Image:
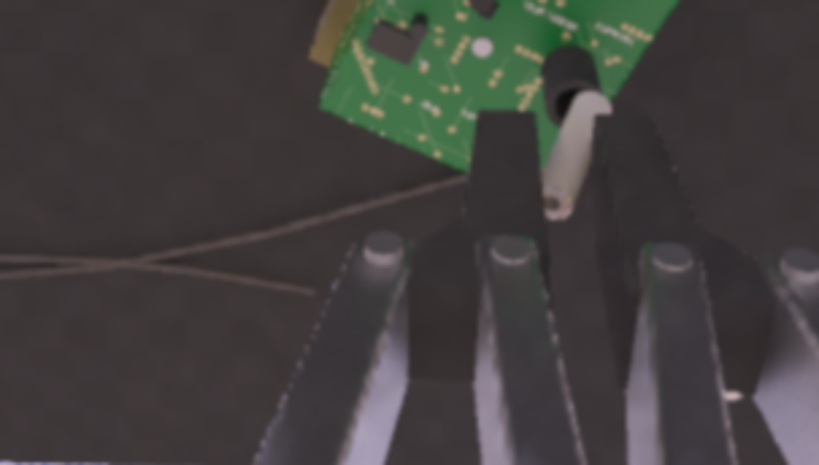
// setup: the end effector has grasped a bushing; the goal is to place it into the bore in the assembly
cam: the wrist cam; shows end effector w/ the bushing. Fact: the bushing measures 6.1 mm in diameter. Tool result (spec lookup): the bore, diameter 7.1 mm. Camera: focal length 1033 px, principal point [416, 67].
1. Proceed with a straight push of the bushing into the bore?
Not yet. Tilt the bushing's tail end 19.9 degrees right and 2.6 degrees to the near side, pivoting on its tip. Shift the bushing 2.9 mm left and 3.7 mm to the far side. Then guide it straight in.
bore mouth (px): [574, 105]
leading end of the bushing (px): [592, 107]
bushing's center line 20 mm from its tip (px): [559, 182]
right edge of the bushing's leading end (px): [610, 107]
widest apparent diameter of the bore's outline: 42 px
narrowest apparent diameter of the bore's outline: 35 px
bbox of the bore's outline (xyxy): [553, 87, 595, 123]
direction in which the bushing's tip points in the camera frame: [0.37, -0.54, 0.76]
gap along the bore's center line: 7.7 mm
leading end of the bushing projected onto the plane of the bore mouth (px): [588, 84]
